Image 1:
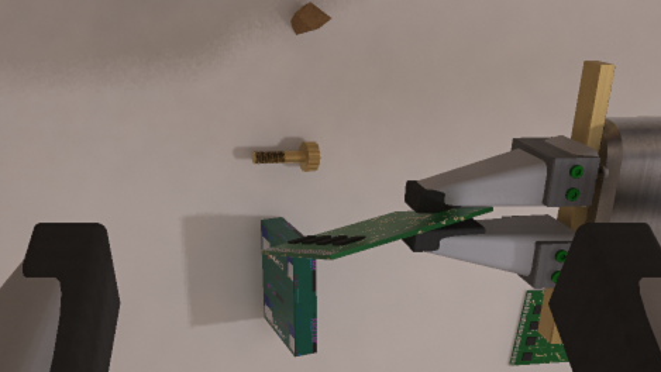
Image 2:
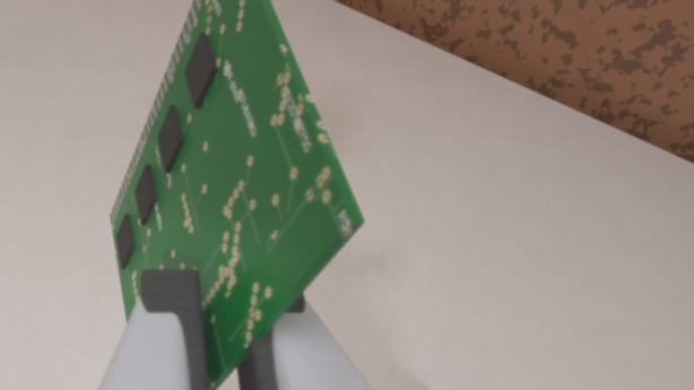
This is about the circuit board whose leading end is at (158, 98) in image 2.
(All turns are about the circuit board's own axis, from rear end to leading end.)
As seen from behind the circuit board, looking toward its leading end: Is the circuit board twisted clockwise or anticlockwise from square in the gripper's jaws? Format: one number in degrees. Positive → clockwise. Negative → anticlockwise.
19
